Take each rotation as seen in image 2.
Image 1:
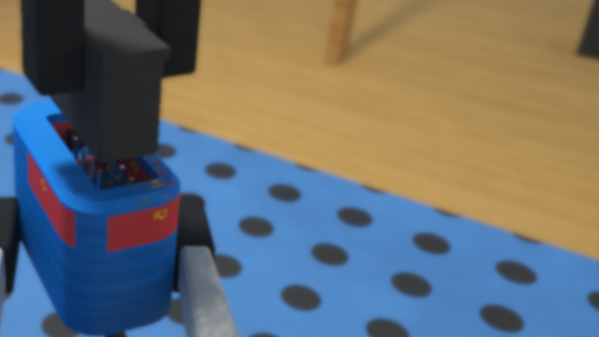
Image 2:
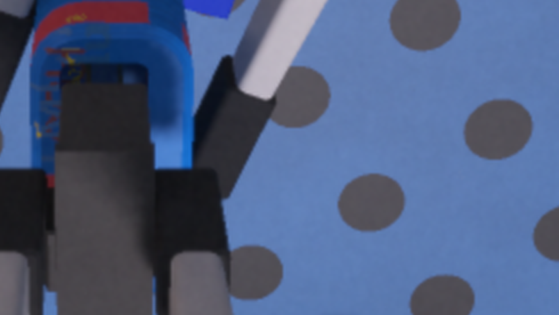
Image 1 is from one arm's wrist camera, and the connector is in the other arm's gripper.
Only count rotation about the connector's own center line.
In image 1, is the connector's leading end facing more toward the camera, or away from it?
Away
